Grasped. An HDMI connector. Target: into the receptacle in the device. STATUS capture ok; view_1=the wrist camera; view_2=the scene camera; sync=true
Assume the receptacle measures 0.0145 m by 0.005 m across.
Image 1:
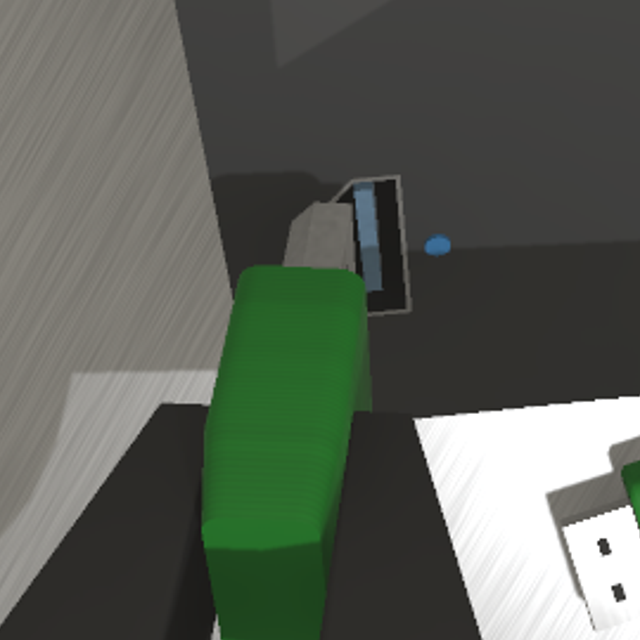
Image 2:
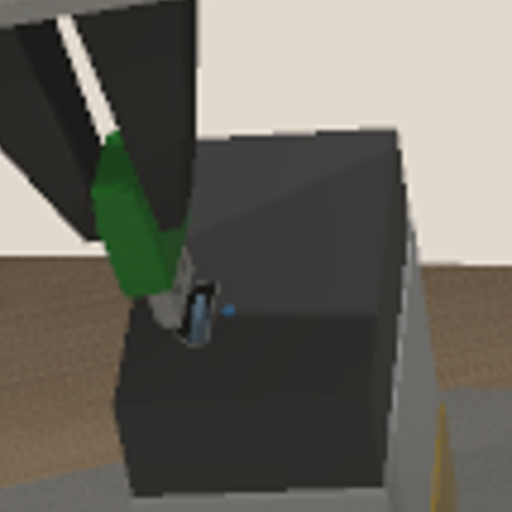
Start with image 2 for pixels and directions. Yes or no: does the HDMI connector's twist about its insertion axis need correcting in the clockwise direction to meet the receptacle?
No
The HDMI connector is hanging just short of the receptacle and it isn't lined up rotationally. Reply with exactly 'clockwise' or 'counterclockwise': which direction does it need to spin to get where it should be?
counterclockwise
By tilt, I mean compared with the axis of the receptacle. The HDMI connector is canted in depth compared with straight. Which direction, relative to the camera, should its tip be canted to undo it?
Away from the camera
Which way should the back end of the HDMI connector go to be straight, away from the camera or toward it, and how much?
Toward the camera, 2.1 degrees.
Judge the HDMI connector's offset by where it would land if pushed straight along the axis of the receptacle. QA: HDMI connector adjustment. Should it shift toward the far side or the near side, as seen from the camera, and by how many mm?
Near side, 1.7 mm
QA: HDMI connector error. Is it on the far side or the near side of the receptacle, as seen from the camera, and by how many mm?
Far side, 1.7 mm
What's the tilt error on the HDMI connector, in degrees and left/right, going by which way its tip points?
8.2° right
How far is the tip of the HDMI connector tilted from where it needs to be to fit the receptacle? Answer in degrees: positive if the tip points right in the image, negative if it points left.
+8.2°
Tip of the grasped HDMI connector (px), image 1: [326, 266]
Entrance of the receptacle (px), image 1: [369, 249]
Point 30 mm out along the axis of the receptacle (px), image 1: [390, 586]
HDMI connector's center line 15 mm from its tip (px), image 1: [299, 424]
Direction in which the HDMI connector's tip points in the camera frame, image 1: [0.03, -0.66, 0.75]
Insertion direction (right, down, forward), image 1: [-0.12, -0.66, 0.75]
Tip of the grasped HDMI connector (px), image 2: [174, 299]
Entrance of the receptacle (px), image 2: [196, 313]
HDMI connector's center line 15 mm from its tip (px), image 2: [146, 227]
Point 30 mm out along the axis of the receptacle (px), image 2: [167, 164]
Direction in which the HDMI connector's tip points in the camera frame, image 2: [0.28, 0.73, 0.62]
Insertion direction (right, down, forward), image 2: [0.14, 0.74, 0.66]
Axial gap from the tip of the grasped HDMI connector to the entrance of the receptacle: 2.2 mm
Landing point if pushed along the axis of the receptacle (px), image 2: [176, 310]
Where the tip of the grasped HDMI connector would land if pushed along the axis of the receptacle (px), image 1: [325, 245]
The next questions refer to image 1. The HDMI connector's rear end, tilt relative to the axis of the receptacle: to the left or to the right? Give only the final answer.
Left
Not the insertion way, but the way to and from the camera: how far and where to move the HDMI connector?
0.8 mm farther from the camera
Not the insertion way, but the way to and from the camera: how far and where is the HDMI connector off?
0.8 mm too close to the camera
